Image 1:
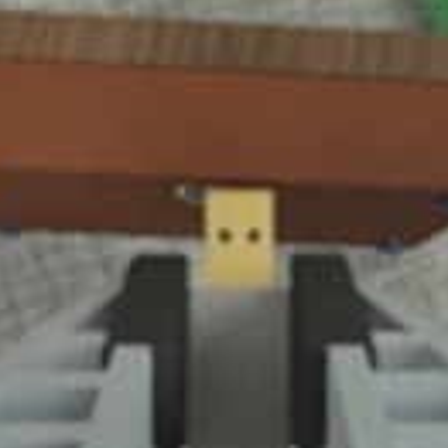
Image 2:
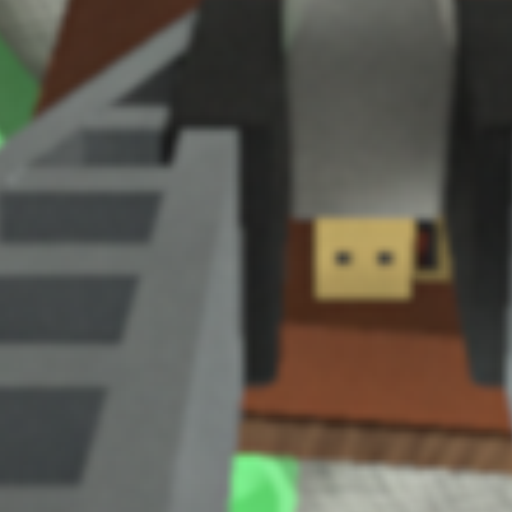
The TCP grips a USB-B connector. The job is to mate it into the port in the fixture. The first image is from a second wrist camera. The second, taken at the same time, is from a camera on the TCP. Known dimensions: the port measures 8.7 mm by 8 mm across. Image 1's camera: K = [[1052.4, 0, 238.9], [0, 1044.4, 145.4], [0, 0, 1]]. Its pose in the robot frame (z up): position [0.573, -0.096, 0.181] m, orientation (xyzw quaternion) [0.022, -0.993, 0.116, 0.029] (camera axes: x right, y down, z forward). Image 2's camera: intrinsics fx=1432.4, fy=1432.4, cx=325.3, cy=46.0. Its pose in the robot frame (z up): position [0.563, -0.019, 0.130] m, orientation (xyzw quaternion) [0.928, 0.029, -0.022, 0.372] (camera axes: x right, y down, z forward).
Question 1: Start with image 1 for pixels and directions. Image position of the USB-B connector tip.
(239, 195)

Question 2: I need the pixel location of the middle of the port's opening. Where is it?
(217, 195)

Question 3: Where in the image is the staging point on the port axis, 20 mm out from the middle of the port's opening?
(210, 351)

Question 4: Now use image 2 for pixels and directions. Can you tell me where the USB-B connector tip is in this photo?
(362, 264)

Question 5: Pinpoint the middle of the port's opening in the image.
(392, 234)

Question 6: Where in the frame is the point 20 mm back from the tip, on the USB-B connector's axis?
(366, 108)

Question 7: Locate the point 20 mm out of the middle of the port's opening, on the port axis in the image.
(409, 78)

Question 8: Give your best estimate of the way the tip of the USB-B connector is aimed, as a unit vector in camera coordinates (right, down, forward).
[0.00, 0.72, 0.69]

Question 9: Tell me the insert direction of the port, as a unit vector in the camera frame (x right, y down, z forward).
[-0.04, 0.72, 0.69]

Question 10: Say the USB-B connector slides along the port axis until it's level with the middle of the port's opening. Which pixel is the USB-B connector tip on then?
(361, 269)

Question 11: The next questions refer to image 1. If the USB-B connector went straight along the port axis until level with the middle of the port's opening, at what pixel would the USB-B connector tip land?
(239, 190)

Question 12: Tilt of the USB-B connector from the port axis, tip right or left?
left

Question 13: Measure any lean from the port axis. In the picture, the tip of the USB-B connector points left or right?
left

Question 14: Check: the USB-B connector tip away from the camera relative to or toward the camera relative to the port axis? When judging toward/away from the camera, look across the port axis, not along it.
toward

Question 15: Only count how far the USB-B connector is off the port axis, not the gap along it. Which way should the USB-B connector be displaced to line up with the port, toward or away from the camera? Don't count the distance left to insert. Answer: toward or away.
away

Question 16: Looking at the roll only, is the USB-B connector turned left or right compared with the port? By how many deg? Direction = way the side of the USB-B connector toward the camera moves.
4 degrees left

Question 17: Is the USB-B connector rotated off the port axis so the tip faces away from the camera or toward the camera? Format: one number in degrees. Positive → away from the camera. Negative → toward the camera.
0
